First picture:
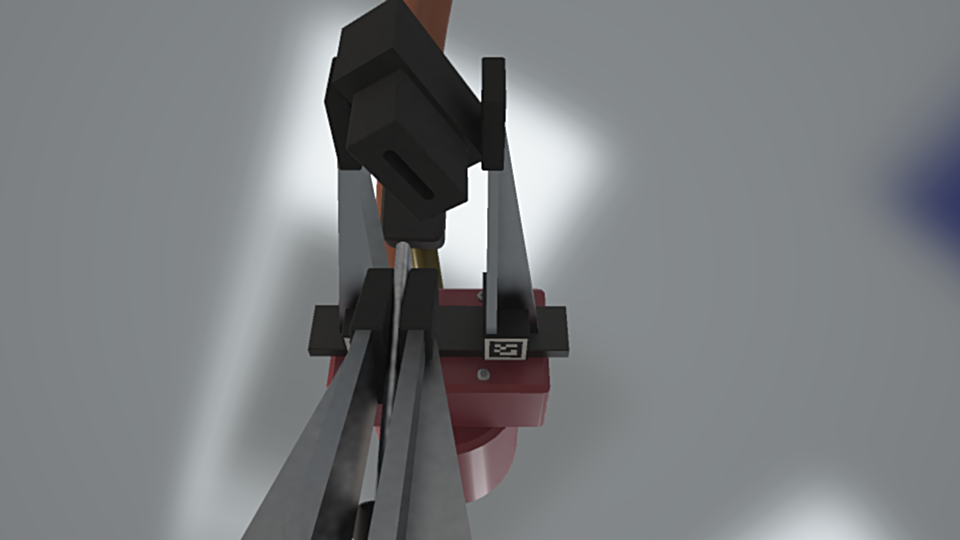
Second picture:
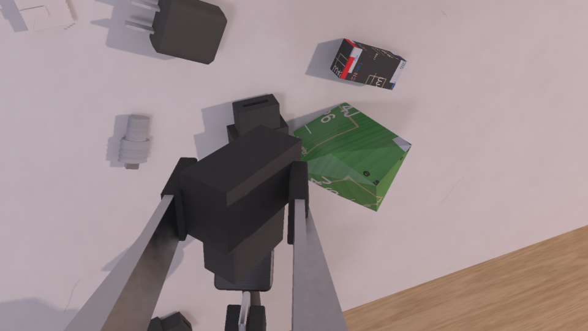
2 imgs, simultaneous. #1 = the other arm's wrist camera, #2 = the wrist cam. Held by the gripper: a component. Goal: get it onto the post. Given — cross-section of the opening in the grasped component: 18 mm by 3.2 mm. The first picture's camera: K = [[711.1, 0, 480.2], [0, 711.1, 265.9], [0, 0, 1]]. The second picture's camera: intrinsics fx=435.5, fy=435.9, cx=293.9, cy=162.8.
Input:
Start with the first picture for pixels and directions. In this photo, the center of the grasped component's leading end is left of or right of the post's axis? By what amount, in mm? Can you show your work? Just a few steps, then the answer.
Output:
Leading end at [409, 175], post at [406, 264]
Gap along the axis ≈ 20.8 mm
Pushed straight on, it lands at [403, 246]
Its miss has a component of 3.9 px left
Scale that way ≈ 4.59 px/mm
Offset = 3.9 / 4.59 = 0.8 mm
Answer: Left, 0.8 mm
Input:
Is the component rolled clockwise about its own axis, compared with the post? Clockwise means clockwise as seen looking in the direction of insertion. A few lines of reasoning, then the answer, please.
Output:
Across its leading end, its midline runs from [384, 188] to [435, 163]
Matched to the post, that would run from [377, 176] to [441, 175]
So it's rolled about 32° clockwise
Answer: Yes
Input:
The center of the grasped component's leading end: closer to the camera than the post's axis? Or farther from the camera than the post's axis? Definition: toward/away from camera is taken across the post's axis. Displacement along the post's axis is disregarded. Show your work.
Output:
Leading end at [409, 175], post at [406, 264]
Gap along the axis ≈ 20.8 mm
Pushed straight on, it lands at [403, 246]
Its miss has a component of 18.0 px closer to the camera
Scale that way ≈ 2.75 px/mm
Offset = 18.0 / 2.75 = 6.5 mm
Answer: Closer
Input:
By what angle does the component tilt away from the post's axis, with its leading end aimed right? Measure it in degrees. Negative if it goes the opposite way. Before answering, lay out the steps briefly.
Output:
Leading end at [409, 175]
30 mm back along its center line: [414, 96]
If it were straight, that would be at [416, 91]
The difference has a component of 1.8 px left
At about 3.88 px/mm, that's 1.8 / 3.88 = 0.5 mm
Its tail end leans asin(0.5 / 30) = 1° that way, so its leading end points right
Answer: 1
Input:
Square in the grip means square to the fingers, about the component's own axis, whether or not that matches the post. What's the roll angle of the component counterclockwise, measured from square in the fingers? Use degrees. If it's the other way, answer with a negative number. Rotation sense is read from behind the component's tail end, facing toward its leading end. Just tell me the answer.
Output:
-32
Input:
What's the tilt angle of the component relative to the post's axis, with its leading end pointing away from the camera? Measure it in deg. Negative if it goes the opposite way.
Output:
-4
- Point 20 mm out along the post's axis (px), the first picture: [411, 197]
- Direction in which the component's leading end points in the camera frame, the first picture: [0.02, 0.77, -0.64]
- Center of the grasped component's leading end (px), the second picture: [245, 252]
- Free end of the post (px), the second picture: [244, 306]
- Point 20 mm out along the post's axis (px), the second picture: [243, 266]
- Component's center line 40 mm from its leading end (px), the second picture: [245, 161]
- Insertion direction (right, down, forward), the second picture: [-0.04, 0.88, 0.47]
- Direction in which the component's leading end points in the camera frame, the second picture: [-0.06, 0.85, 0.52]
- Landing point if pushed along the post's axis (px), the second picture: [246, 294]
